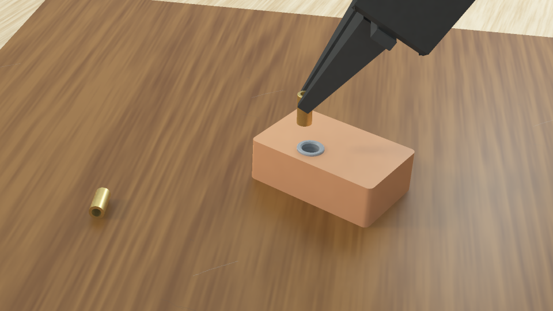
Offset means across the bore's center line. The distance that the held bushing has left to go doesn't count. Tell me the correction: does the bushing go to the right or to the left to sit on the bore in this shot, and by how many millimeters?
To the right, 4.5 millimeters
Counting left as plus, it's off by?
4.5 mm
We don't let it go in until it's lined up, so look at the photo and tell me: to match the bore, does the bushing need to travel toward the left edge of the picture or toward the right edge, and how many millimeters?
Toward the right edge, 4.5 mm
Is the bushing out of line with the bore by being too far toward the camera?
Yes
